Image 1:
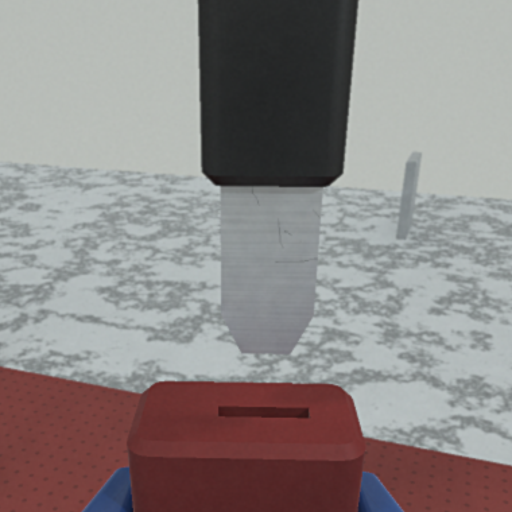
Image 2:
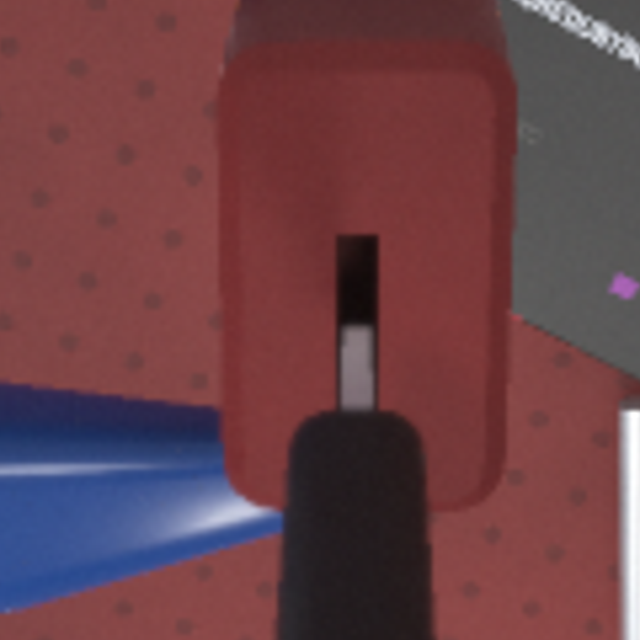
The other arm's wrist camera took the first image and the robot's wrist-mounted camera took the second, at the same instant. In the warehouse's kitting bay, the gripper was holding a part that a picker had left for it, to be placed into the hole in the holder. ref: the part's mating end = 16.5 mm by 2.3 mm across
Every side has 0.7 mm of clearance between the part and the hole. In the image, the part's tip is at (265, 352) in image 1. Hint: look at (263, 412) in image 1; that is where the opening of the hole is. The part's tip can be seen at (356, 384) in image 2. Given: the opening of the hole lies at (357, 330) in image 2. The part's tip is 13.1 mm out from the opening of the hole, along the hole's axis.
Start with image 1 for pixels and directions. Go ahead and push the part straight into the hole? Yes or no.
Yes. It's lined up and straight, so slide it straight in.
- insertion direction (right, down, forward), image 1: [0.00, 0.87, 0.49]
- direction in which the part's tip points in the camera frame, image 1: [0.00, 0.87, 0.49]
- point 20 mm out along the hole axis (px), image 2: (356, 415)
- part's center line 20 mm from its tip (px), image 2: (356, 480)
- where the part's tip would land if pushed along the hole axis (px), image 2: (357, 330)
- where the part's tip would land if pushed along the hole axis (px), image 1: (263, 412)

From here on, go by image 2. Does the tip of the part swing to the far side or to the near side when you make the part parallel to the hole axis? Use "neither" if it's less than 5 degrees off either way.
neither

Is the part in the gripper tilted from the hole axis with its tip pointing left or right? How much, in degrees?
0.0 degrees
